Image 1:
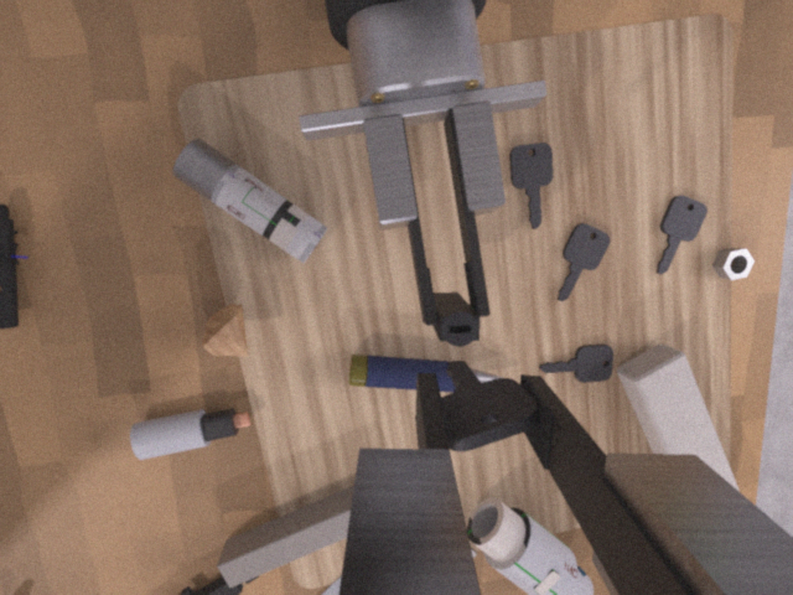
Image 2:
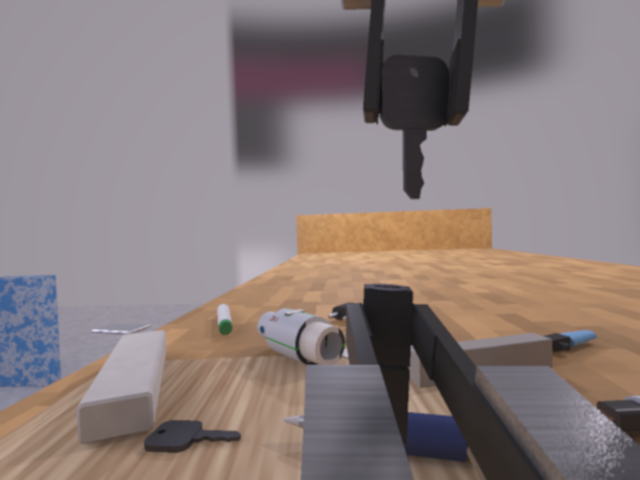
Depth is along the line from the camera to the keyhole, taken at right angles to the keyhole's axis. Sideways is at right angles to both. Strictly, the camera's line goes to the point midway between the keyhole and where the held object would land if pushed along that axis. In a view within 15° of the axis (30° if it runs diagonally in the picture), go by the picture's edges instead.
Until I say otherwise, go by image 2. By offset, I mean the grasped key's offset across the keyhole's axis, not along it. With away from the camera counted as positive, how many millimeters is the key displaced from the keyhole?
3.8 mm
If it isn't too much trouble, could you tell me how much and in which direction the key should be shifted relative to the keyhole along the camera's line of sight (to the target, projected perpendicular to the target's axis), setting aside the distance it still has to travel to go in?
3.8 mm toward the camera
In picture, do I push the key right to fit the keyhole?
No
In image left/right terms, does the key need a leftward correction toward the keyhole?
Yes
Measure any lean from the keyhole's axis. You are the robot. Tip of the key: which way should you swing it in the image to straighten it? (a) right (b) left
b
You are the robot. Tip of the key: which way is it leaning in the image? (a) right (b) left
a
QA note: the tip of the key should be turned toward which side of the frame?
Left
